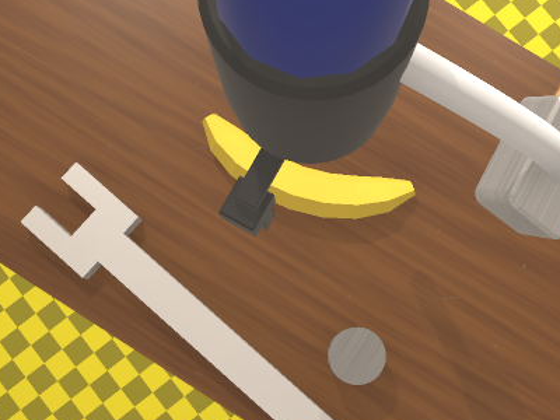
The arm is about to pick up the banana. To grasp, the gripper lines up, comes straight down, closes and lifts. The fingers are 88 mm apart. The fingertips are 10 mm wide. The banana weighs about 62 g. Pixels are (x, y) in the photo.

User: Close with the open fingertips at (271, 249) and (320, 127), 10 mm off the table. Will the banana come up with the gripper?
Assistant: Yes
